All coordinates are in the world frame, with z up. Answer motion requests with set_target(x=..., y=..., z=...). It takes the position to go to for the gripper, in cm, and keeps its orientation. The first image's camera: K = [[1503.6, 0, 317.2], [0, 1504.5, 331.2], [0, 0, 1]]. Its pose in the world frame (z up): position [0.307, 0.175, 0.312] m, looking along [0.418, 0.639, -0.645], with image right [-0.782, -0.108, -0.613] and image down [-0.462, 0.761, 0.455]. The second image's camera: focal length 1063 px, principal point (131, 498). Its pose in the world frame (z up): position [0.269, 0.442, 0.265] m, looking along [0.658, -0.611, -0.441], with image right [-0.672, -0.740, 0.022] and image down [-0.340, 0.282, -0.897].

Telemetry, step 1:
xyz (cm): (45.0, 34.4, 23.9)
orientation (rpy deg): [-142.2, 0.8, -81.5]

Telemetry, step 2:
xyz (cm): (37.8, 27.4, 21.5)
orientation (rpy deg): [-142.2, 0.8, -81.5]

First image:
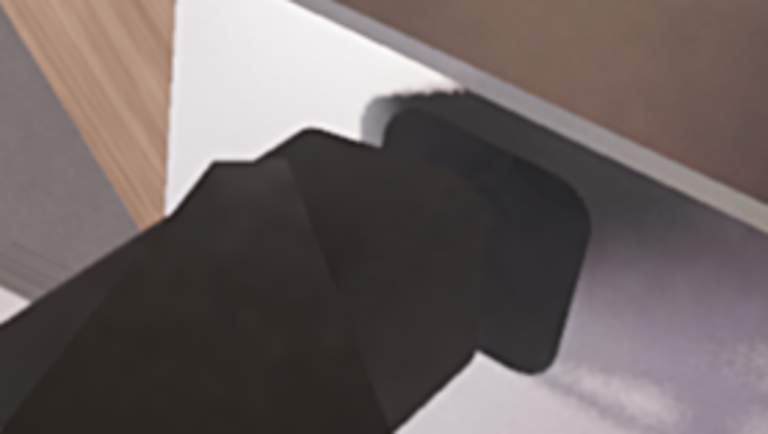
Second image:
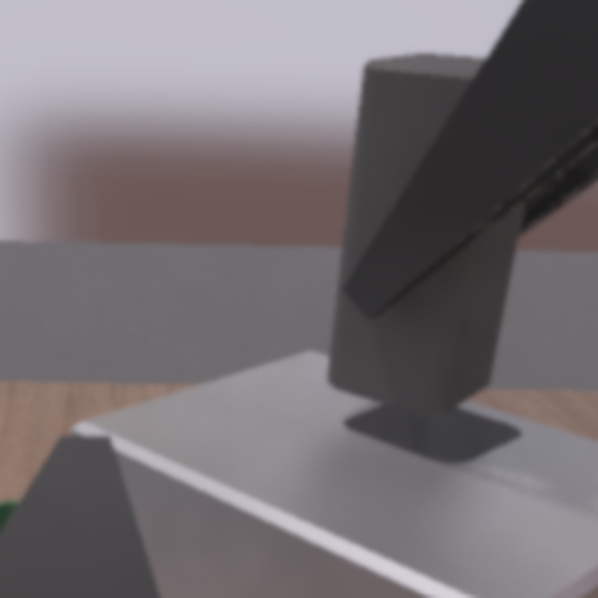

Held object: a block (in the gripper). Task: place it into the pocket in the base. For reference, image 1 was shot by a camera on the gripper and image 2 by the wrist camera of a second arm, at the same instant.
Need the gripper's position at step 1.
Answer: (45.0, 34.4, 23.9)

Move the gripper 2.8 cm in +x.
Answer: set_target(x=40.6, y=27.4, z=21.5)
